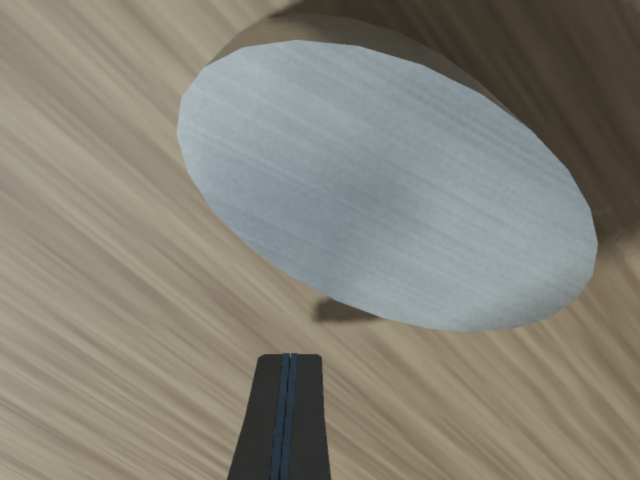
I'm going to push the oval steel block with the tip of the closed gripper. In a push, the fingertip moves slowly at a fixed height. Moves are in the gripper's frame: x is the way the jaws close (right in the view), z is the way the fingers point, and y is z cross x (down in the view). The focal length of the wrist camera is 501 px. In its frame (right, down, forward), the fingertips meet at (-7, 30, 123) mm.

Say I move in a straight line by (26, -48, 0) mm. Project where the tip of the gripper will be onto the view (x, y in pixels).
(409, 180)

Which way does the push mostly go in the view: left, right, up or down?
up

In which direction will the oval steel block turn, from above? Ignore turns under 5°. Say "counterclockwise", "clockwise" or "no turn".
counterclockwise
